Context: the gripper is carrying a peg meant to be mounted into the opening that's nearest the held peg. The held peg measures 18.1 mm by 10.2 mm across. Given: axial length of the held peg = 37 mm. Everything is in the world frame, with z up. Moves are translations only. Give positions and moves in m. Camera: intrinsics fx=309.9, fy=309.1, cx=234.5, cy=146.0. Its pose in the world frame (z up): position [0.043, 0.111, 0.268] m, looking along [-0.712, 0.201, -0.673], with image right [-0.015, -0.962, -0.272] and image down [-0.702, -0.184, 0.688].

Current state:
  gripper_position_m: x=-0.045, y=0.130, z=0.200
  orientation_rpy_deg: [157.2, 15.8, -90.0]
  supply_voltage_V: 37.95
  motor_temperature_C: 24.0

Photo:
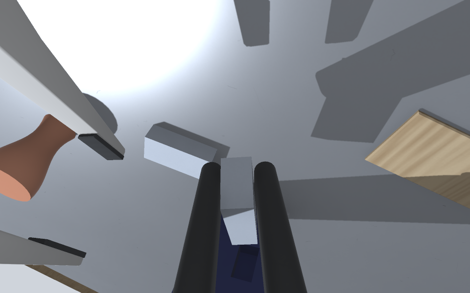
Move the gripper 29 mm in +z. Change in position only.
x=0.000, y=0.000, z=0.029
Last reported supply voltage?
37.95 V
